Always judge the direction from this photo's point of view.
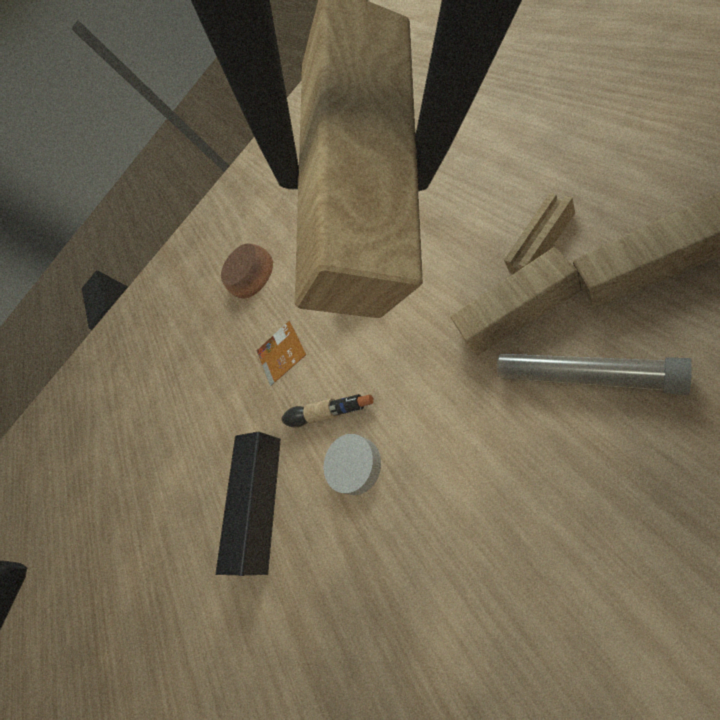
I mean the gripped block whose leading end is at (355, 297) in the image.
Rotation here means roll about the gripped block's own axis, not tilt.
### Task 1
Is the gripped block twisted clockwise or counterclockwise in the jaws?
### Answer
clockwise

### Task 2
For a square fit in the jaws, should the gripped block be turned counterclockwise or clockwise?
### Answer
counterclockwise
